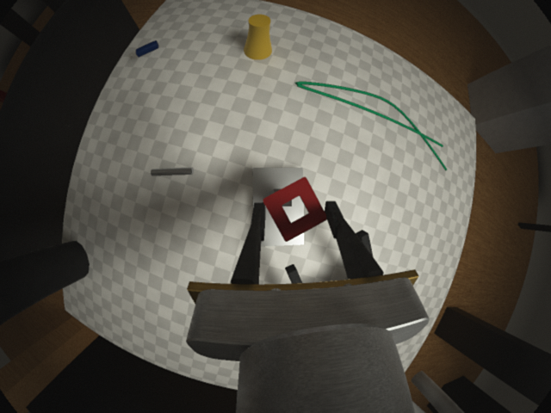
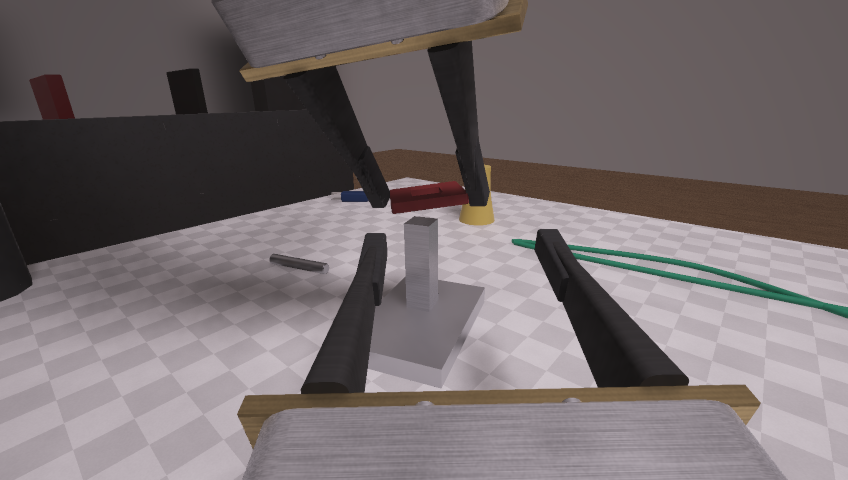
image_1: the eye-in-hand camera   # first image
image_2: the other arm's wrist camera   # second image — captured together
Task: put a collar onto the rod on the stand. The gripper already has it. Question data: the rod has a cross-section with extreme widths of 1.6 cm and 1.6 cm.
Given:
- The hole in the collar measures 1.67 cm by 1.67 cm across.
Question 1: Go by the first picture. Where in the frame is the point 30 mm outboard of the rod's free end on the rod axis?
[288, 197]
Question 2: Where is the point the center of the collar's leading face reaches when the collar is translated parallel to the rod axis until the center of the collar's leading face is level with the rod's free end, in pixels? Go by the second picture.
[427, 227]
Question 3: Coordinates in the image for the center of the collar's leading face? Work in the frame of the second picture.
[427, 200]
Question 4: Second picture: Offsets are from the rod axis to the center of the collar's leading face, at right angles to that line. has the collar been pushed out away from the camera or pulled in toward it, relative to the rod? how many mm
pulled in toward the camera, 12.2 mm
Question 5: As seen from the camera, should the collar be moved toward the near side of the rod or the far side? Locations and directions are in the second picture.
far
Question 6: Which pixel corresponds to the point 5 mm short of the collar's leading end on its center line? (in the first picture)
[295, 209]
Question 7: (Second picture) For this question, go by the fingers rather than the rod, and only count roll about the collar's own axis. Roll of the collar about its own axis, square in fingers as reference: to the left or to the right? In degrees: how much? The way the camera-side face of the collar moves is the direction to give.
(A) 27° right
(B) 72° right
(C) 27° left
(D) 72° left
A
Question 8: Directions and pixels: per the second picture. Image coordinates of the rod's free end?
[421, 221]
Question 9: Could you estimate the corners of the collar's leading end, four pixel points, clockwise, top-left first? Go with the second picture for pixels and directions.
[391, 198], [456, 189], [469, 203], [392, 214]
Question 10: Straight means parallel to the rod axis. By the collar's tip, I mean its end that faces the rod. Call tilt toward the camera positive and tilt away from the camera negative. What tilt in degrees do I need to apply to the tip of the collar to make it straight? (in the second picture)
-2°
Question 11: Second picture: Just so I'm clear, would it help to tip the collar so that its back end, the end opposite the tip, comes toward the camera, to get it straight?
Yes
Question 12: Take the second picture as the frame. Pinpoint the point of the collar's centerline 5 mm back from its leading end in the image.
[426, 192]
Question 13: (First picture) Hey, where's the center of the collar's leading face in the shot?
[295, 209]
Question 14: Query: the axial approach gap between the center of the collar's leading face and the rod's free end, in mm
15.7
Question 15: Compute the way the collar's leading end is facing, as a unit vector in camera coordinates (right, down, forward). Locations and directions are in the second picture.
[0.12, 0.94, 0.31]
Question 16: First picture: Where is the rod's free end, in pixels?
[282, 197]
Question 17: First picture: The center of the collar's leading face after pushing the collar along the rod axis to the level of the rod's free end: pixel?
[291, 208]
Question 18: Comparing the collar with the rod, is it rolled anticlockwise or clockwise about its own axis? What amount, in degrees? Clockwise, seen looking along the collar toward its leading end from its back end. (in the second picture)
27° anticlockwise
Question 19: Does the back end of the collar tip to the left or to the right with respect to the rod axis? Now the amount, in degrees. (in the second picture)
6° left
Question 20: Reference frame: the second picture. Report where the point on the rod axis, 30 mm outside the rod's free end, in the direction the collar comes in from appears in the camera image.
[420, 171]
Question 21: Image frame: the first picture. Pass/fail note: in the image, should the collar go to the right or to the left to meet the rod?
To the left
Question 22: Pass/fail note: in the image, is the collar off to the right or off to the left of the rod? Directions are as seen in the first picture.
Off to the right
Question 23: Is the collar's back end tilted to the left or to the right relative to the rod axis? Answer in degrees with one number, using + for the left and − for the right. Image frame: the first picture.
+6
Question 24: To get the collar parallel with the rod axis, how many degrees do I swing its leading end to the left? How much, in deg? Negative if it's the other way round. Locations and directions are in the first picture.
+6
